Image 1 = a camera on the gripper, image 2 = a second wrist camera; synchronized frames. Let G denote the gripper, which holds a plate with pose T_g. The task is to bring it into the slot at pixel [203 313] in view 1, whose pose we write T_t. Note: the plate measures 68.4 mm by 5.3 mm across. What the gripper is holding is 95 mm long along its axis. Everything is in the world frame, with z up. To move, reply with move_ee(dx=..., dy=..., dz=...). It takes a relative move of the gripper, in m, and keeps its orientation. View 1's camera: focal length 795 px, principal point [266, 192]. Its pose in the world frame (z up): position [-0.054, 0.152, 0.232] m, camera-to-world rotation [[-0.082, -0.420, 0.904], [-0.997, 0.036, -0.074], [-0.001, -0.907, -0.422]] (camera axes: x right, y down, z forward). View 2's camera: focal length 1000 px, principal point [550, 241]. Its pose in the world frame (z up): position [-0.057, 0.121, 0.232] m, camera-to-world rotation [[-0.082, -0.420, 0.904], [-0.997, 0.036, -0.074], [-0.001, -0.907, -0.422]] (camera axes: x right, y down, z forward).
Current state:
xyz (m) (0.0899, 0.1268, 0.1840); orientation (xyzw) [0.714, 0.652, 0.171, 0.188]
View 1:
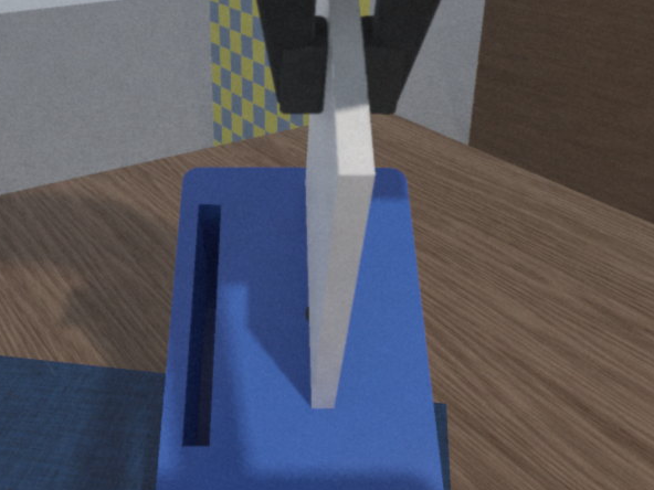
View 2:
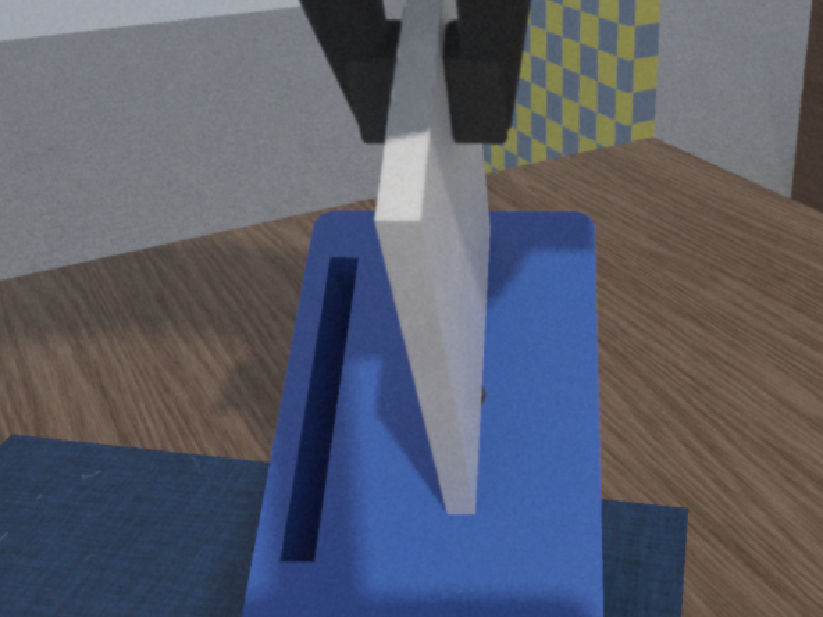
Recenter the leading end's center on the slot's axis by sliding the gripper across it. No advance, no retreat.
move_ee(dx=-0.0047, dy=0.0309, dz=-0.0043)
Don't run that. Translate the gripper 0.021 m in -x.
move_ee(dx=-0.0210, dy=0.0000, dz=0.0000)
